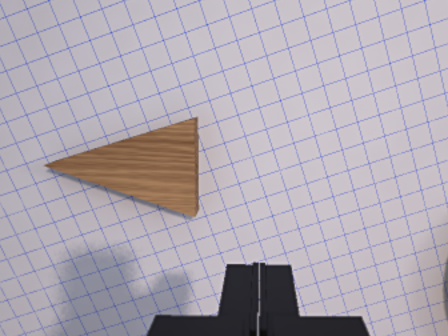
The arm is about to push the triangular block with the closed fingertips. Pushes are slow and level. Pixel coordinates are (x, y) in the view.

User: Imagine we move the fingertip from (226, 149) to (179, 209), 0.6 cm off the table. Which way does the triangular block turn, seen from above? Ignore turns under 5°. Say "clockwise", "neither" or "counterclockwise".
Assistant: clockwise
